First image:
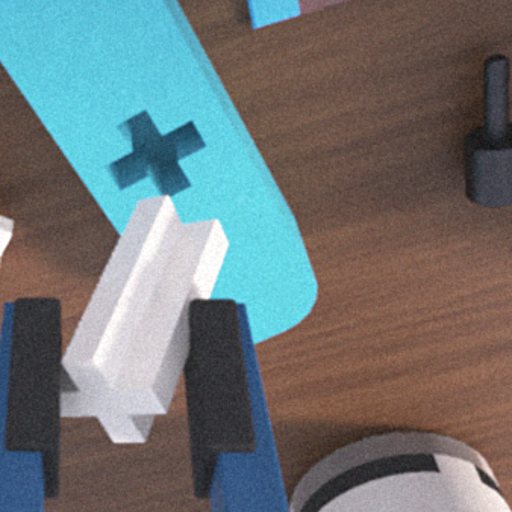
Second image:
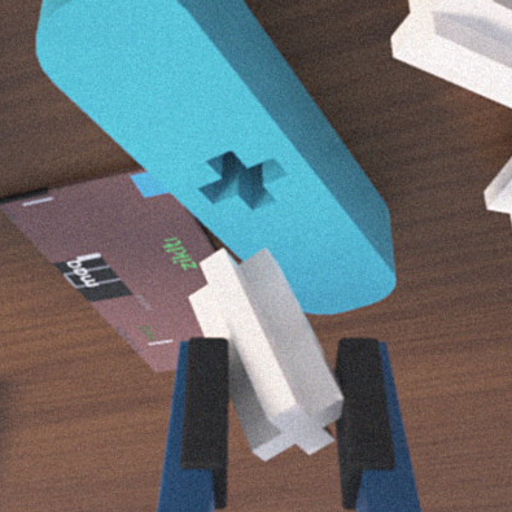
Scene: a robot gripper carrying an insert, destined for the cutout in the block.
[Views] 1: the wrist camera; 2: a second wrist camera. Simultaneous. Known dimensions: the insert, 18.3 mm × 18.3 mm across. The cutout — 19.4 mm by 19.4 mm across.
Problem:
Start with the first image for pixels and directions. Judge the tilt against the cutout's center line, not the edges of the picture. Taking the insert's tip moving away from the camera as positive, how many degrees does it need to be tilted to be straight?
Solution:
6°

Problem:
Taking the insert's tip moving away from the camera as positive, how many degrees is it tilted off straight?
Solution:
-6°

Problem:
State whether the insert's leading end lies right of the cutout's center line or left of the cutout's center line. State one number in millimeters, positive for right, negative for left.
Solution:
+1

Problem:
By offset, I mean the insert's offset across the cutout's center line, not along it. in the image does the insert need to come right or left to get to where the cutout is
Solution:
left

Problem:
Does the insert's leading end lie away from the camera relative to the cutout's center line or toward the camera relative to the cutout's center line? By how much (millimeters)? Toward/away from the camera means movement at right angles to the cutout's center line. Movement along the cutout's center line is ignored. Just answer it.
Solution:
2 mm away

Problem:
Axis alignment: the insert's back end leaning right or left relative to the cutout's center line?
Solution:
left

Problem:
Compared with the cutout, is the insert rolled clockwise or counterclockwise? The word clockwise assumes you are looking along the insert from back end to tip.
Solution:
clockwise

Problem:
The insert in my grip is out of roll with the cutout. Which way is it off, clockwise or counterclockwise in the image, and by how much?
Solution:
Clockwise, by 5°.

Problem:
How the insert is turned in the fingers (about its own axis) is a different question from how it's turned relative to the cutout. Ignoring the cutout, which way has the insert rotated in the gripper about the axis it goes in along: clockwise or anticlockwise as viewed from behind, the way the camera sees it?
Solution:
anticlockwise
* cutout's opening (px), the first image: [155, 156]
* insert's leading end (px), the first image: [173, 238]
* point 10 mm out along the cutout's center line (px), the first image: [158, 182]
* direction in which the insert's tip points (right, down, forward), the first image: [0.34, -0.70, 0.63]
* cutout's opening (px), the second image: [242, 181]
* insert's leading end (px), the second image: [233, 279]
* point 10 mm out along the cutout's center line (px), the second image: [242, 218]
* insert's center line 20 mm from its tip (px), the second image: [267, 353]
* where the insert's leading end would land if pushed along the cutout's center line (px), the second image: [234, 176]
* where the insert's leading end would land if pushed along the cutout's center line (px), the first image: [163, 164]

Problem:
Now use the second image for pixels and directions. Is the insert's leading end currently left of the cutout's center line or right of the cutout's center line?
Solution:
left
